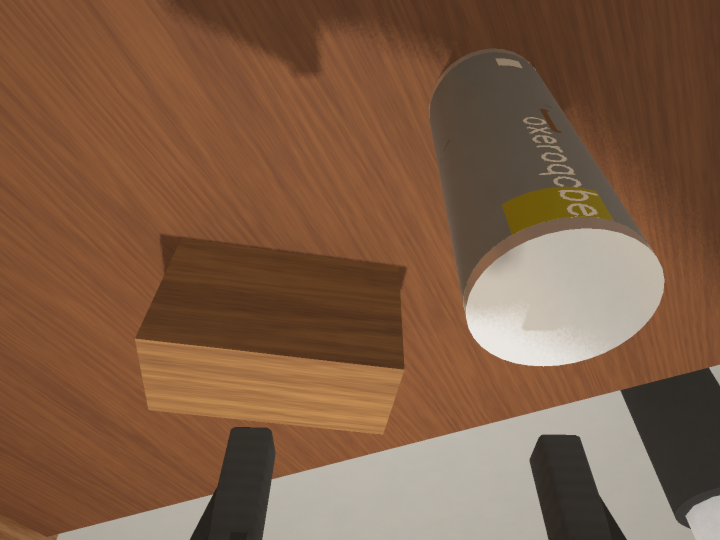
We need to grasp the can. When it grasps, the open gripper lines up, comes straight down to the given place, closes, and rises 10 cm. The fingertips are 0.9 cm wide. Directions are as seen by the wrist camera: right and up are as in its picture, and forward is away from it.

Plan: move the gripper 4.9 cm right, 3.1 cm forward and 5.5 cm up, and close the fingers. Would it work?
Yes.
